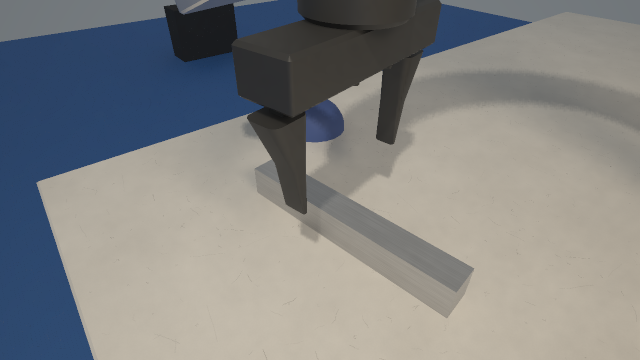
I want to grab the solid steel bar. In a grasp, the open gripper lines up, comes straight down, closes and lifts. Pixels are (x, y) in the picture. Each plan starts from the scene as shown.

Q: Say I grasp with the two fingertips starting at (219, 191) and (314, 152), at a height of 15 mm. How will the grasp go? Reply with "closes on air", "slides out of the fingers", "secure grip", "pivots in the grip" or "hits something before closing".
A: pivots in the grip

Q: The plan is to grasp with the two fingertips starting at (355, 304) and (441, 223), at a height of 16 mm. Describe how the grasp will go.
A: It swings in the fingers, since they grip too far from its center of mass.

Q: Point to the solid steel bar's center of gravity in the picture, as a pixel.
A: (346, 223)

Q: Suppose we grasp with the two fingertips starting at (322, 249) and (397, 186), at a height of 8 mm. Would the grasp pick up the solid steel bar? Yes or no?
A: Yes

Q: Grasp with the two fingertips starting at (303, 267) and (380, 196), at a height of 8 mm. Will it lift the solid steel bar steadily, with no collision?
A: Yes.

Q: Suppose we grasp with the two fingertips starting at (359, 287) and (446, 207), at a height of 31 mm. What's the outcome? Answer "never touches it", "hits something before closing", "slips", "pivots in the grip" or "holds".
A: never touches it

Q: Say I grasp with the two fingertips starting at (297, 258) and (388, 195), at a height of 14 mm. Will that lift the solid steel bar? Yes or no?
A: Yes

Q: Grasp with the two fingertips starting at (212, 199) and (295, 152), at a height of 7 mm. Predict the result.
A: The fingers miss it, and close on air.

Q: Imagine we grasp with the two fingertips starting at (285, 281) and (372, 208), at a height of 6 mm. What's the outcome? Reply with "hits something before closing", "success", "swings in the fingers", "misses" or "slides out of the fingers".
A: success

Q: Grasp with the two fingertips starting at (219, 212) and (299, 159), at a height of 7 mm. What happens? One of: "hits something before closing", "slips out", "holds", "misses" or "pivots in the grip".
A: pivots in the grip

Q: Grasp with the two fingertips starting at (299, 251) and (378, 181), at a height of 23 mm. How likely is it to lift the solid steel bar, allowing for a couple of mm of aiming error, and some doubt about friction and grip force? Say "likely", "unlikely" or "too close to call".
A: too close to call
